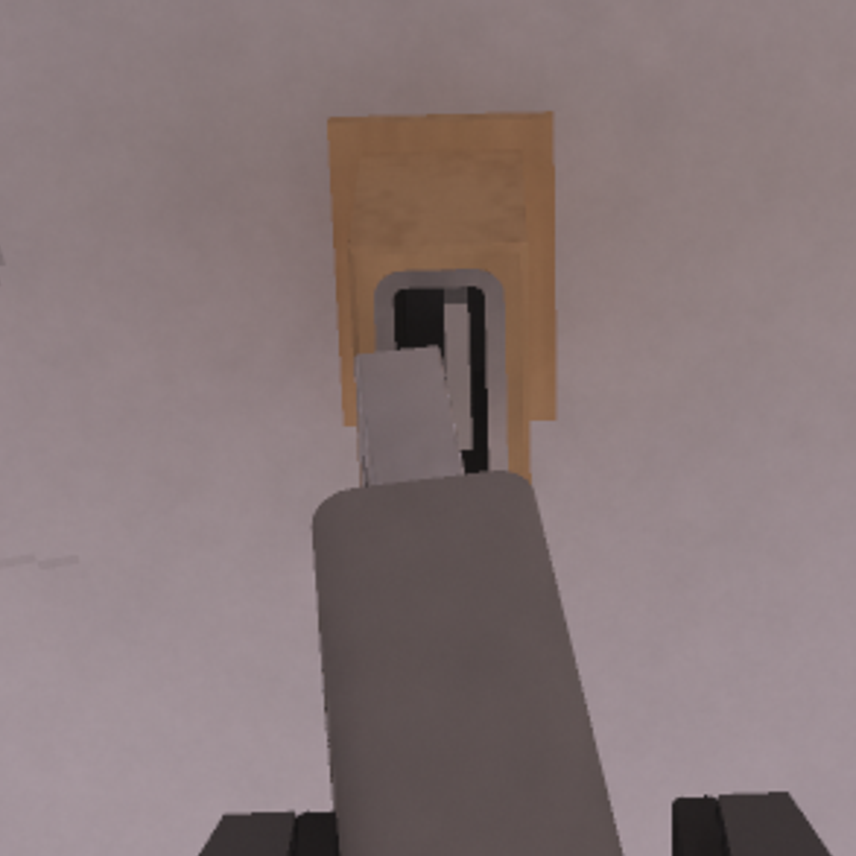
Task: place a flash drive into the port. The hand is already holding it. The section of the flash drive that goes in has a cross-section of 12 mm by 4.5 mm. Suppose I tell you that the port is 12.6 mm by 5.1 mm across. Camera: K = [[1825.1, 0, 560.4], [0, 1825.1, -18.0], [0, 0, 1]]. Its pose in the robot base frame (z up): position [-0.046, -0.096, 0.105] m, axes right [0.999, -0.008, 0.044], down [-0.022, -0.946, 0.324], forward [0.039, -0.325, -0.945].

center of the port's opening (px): (442, 386)
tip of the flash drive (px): (400, 436)
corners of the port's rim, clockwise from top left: (392, 288), (484, 285), (489, 479), (401, 482)
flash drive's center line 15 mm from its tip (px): (434, 651)
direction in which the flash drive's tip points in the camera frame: [-0.18, -0.45, 0.88]
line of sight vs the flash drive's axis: 41°
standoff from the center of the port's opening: 5.6 mm
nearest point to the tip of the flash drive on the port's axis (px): (440, 441)
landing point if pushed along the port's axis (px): (404, 381)
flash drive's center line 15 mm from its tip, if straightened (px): (387, 619)
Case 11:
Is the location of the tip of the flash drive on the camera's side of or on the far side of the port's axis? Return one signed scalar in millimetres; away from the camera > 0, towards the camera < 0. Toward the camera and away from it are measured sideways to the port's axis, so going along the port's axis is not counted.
-0.2
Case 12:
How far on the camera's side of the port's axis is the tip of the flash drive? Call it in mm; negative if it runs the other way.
0.2
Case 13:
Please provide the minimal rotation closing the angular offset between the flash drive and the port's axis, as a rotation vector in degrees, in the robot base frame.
[-8, -8, 0]
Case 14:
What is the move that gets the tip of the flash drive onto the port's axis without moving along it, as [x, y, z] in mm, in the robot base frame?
[2.1, -0.4, 0.0]
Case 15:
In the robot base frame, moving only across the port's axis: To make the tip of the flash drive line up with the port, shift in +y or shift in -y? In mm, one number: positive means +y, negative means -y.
-0.4
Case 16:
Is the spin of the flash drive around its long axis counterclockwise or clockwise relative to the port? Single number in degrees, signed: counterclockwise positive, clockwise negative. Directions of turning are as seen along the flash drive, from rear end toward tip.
0
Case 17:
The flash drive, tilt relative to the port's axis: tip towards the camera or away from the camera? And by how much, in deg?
8° towards
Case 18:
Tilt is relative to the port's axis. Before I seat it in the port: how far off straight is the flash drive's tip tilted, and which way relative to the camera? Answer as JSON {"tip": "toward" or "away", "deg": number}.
{"tip": "toward", "deg": 8}
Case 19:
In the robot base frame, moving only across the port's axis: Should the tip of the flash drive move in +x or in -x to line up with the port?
+x
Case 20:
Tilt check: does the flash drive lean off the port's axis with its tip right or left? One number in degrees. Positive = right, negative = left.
-9
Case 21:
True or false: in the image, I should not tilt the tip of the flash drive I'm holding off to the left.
True
